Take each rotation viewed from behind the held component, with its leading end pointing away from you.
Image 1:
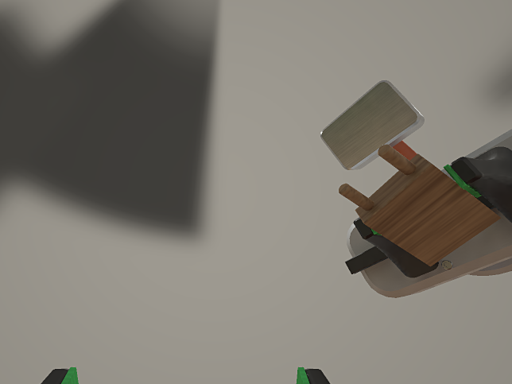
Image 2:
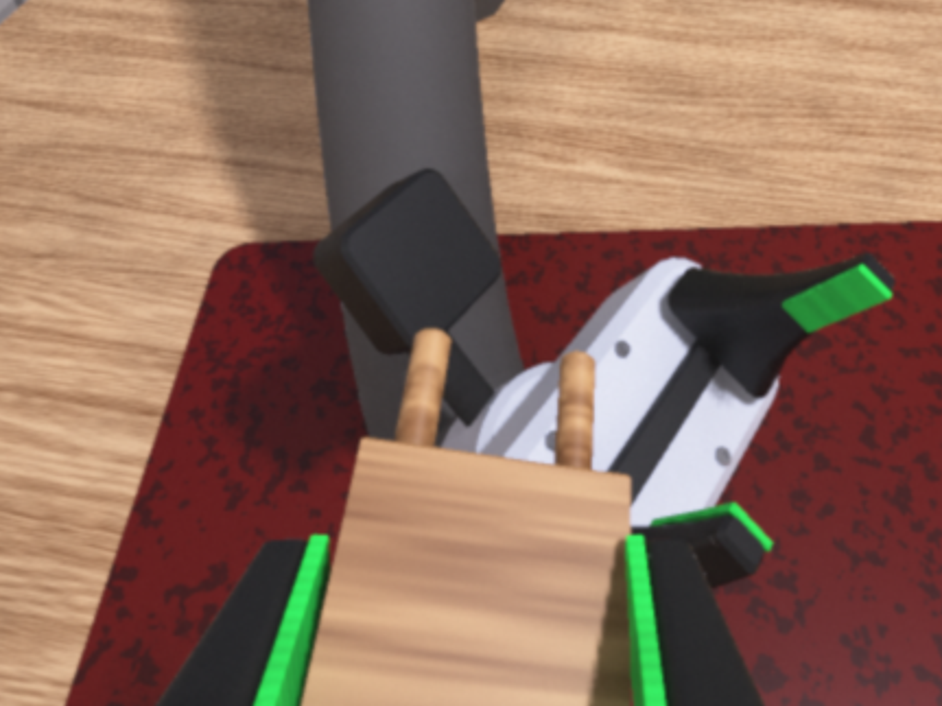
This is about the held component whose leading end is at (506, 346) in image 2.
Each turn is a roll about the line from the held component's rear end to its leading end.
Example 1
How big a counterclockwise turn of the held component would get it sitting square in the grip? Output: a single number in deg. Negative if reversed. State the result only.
11
